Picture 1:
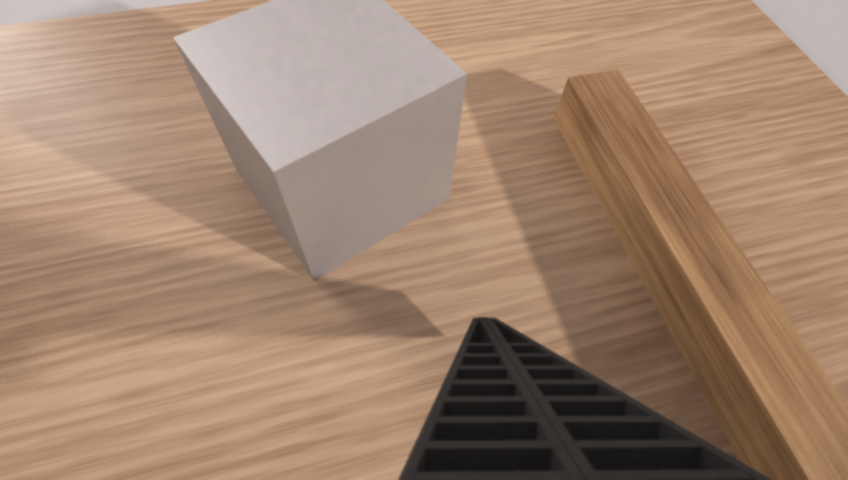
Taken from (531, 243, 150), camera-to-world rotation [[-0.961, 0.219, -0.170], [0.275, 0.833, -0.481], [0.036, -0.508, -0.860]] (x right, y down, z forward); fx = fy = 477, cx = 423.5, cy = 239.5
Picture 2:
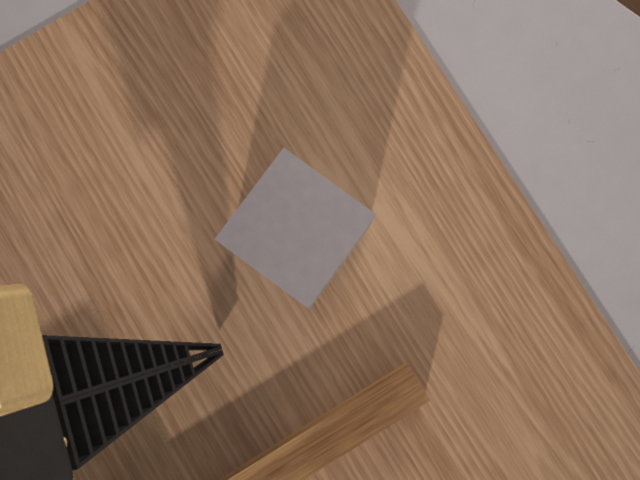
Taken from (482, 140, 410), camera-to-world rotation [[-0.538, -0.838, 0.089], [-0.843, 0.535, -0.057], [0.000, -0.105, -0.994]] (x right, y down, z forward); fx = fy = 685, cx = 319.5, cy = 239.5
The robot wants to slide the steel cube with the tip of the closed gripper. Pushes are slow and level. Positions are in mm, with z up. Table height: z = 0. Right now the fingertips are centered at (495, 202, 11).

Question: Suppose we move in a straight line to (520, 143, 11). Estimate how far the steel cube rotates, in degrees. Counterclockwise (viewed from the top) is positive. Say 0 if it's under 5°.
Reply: 0

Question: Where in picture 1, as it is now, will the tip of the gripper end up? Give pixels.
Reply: (361, 196)

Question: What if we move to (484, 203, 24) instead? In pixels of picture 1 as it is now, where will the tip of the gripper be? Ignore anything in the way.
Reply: (528, 311)

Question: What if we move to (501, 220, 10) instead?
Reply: (482, 398)
